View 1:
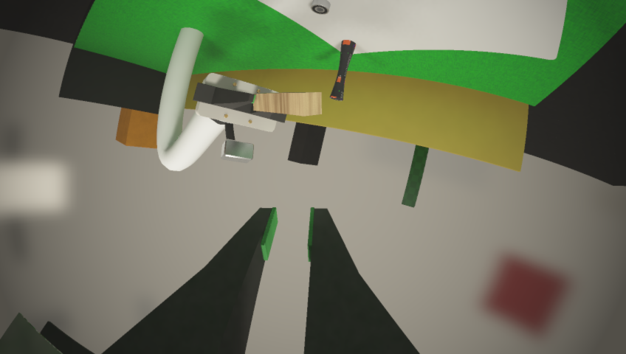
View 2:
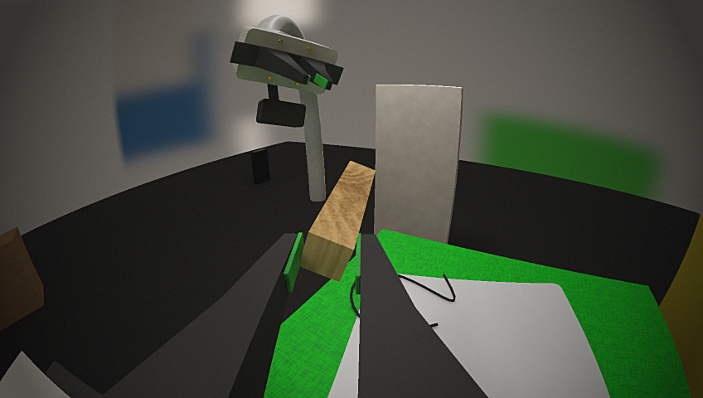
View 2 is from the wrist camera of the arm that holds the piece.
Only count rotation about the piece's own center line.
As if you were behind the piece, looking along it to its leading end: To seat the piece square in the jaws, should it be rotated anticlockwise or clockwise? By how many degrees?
21° anticlockwise
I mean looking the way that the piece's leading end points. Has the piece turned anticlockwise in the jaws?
No
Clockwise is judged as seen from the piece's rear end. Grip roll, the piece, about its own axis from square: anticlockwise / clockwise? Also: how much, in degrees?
21° clockwise
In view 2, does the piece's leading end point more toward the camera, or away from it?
Away
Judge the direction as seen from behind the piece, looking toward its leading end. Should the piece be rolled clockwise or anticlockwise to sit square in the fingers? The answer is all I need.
Anticlockwise
